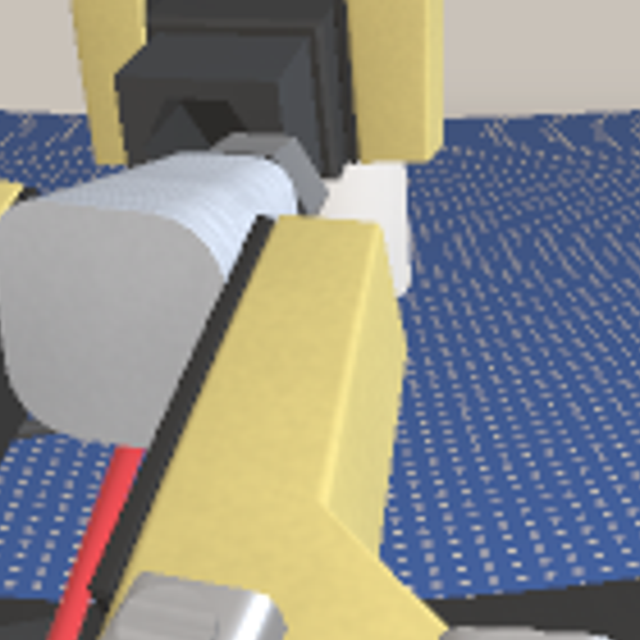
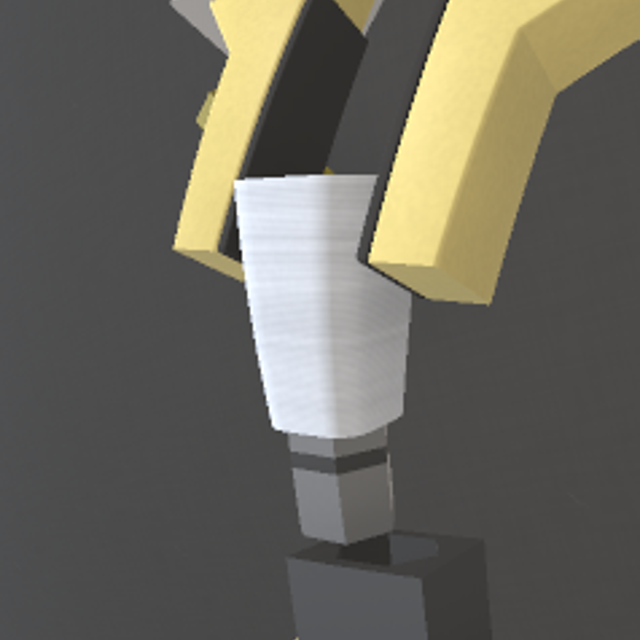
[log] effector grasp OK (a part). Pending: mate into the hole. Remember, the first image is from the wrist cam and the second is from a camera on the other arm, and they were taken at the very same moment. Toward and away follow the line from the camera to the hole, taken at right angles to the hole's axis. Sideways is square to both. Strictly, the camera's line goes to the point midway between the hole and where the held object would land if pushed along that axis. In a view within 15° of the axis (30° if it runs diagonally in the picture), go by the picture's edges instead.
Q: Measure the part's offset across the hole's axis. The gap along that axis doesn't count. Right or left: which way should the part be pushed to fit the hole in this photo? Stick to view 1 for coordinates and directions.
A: It should be pushed to the left.
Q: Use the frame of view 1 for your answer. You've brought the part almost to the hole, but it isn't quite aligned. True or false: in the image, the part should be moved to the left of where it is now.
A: True
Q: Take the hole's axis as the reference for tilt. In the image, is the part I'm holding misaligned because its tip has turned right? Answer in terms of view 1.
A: Yes
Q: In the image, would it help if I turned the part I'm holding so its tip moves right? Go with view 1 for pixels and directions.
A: No
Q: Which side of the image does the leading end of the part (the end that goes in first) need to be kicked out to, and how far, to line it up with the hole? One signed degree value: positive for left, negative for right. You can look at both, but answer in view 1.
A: 3°
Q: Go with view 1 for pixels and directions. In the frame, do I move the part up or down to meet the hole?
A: up
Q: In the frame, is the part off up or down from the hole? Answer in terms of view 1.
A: down
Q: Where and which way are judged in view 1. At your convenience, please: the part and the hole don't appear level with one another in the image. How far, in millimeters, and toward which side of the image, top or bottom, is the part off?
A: Toward the bottom, 2.5 mm
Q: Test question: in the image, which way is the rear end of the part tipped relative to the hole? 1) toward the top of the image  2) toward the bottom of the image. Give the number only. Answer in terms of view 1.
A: 1
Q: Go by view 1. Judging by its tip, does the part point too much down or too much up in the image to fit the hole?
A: down
